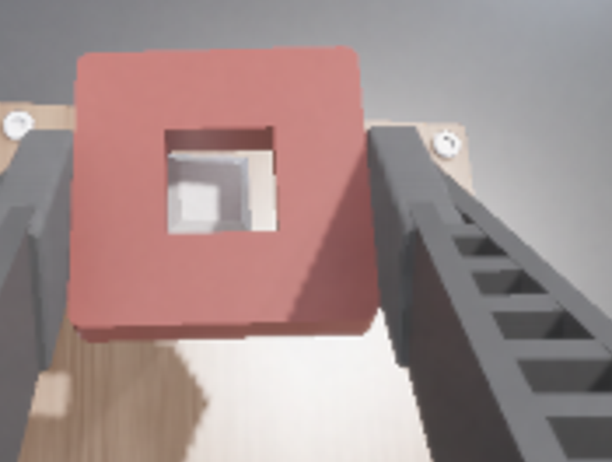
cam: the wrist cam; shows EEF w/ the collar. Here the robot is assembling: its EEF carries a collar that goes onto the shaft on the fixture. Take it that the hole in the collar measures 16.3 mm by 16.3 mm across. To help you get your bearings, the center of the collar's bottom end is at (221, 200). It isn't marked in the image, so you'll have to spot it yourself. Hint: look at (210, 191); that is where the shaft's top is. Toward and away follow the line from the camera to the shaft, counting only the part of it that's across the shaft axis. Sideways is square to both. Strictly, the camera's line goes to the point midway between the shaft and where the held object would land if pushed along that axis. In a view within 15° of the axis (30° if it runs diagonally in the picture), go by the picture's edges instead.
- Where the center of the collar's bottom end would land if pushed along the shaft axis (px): (212, 215)

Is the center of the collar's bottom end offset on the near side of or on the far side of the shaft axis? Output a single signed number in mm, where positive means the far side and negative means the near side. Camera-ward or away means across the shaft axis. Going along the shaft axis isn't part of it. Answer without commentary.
-3.4
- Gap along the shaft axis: 6.8 mm

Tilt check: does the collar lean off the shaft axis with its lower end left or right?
Right
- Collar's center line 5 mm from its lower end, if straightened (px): (227, 189)
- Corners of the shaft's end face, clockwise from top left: (180, 161), (239, 163), (242, 221), (181, 219)

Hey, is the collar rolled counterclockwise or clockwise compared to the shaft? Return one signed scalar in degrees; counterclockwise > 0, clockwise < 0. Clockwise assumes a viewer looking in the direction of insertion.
-1

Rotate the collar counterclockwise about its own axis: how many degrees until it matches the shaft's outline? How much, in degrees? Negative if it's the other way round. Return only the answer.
1
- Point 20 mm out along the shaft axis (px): (238, 143)
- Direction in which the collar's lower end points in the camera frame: [0.02, 0.42, 0.91]
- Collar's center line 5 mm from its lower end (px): (220, 188)
